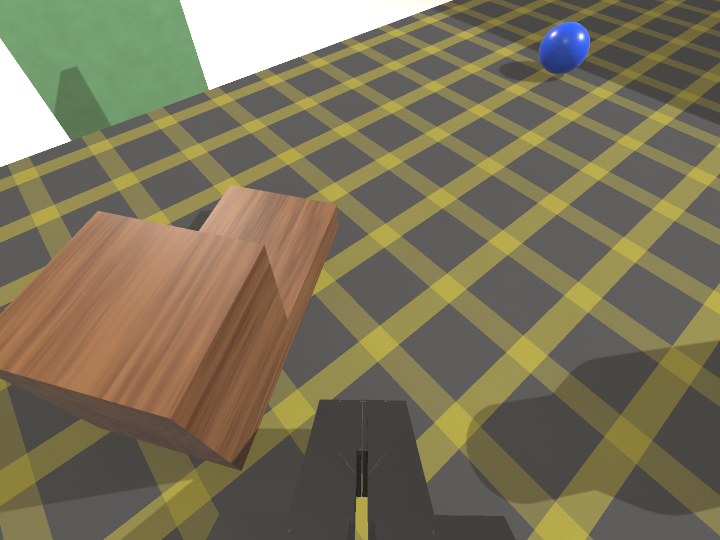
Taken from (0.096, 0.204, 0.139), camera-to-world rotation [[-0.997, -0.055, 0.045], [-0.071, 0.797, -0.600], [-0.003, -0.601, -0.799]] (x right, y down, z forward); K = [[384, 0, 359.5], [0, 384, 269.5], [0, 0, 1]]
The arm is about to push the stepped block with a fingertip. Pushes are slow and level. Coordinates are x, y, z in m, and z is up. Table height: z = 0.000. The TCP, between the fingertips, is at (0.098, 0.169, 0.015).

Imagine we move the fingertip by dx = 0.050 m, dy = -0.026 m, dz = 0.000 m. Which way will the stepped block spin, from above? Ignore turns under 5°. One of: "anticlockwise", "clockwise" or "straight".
straight

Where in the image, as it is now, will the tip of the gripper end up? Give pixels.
(227, 332)

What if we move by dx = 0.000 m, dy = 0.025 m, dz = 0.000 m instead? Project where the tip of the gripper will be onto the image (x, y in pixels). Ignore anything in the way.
(356, 513)

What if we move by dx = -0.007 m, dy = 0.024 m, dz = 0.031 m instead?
(387, 493)
